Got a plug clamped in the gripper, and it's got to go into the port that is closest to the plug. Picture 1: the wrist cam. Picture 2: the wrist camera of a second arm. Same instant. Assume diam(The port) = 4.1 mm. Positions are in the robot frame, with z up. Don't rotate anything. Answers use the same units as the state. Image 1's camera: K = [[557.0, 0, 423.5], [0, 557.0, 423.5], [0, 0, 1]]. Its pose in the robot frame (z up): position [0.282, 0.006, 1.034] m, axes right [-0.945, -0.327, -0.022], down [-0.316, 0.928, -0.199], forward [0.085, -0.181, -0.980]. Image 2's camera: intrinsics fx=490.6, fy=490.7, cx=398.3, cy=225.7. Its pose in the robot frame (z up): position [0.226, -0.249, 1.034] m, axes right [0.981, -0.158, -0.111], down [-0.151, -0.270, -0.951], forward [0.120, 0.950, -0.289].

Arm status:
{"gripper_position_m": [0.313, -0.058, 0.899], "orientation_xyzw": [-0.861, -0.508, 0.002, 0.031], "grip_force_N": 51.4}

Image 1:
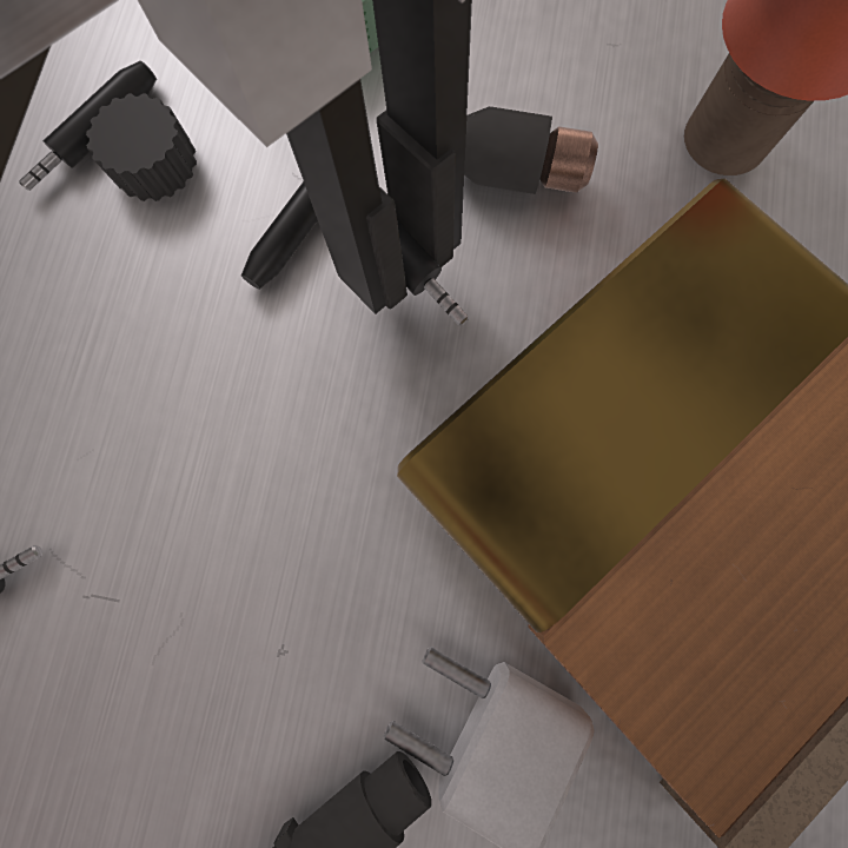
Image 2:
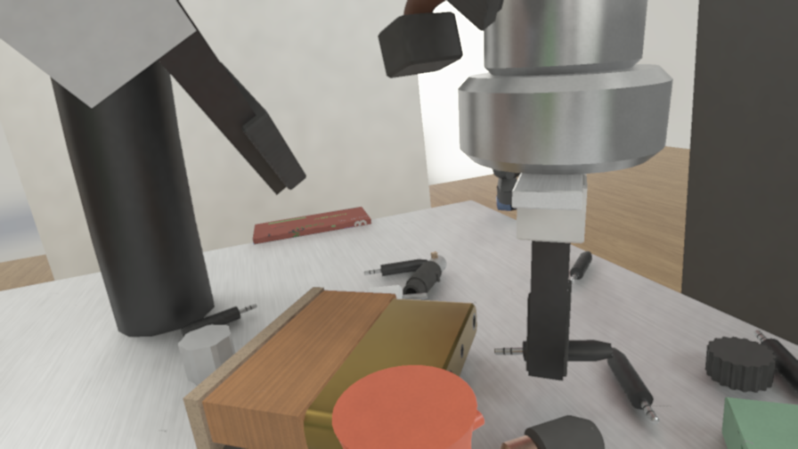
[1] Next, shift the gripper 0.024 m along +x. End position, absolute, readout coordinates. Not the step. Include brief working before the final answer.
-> Now at [0.313, -0.058, 0.899]
Move by [0.024, 0.000, 0.000]
x: 0.313 + 0.024 = 0.337
y: -0.058 + 0.000 = -0.058
z: 0.899 + 0.000 = 0.899
Final answer: [0.337, -0.058, 0.899]
